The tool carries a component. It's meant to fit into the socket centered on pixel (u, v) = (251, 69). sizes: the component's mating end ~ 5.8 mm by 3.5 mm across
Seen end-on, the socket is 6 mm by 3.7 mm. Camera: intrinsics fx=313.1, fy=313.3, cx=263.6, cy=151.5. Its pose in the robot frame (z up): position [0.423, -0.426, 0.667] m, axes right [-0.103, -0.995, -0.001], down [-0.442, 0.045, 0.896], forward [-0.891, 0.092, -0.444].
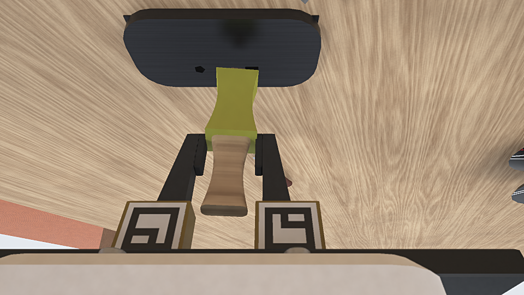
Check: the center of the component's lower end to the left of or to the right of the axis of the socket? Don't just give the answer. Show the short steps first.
Tip at (238,71), socket at (251,69)
Gap along the axis ≈ 7.3 mm
Pushed straight in, it lands at (238,57)
Its miss has a component of 13.4 px to the left
Scale that way ≈ 2.3 px/mm
Offset = 13.4 / 2.3 = 5.8 mm
So: left
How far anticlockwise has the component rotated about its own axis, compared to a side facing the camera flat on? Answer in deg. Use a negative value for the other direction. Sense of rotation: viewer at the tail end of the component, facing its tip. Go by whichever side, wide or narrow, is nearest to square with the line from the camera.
4
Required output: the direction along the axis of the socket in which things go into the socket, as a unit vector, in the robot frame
[0.00, 0.00, -1.00]
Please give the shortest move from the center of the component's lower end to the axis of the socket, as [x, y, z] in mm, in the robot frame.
[-7.7, -4.5, 0.0]
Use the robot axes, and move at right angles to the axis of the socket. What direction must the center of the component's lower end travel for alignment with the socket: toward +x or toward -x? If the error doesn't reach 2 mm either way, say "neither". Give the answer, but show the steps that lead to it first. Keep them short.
Move to the right ≈ 5.9 mm, along [-0.18, -0.98, 0.00]
Move further from the camera ≈ 6.8 mm, along [-0.98, 0.18, 0.00]
x: 5.9 × -0.18 + 6.8 × -0.98 = -7.7 mm
So: -x
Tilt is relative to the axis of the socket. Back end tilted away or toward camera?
toward
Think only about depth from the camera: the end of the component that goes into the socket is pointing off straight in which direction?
Away from the camera
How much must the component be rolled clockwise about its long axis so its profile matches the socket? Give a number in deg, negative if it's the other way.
-5
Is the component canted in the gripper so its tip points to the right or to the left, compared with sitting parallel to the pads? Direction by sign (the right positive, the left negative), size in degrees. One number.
0
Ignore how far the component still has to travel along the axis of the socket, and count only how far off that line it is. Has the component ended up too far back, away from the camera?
No
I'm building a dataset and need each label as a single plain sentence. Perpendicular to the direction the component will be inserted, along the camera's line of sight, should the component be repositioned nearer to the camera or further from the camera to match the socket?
It should be repositioned further from the camera.
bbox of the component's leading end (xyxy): [231, 67, 245, 75]
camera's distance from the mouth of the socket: 14.5 cm
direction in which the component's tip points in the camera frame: [0.00, -0.74, 0.68]
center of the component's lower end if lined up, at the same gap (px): (251,82)
